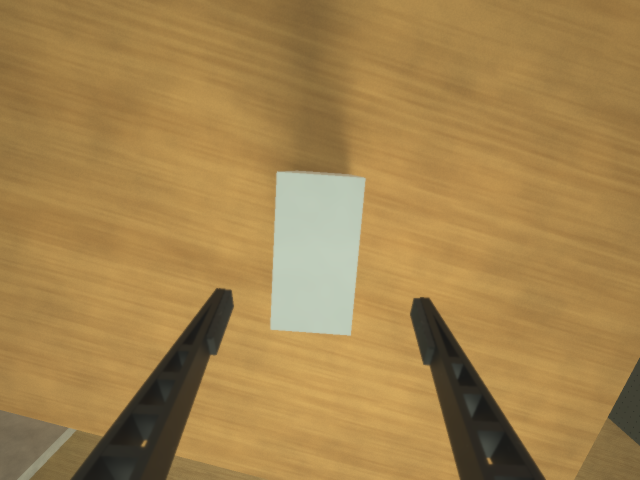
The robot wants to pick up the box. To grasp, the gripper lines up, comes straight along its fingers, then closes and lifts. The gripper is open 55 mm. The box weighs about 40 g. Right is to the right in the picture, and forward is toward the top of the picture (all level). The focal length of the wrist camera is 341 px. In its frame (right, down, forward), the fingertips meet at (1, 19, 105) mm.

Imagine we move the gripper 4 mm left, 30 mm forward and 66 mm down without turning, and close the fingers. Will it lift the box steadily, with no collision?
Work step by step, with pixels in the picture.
Open fingertips: (259, 188) and (374, 193)
Their height above the table: 43 mm
Way in: clear.
The fingers overlap it by 45 mm from their tips.
Width at the pads: 31 mm
Once gripped, the pads press on it head-on.
Weight: about 40 g
Center of mass: (318, 235)
The pads can hold that.
Answer: Yes

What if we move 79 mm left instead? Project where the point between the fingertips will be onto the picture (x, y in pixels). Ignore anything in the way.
(71, 299)

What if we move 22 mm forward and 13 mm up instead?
(321, 239)

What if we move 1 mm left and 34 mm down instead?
(320, 270)

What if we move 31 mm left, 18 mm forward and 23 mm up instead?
(186, 264)

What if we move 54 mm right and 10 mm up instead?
(515, 317)

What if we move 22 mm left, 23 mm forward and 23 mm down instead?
(262, 218)

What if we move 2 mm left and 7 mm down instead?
(317, 292)

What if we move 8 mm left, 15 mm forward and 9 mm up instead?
(293, 263)
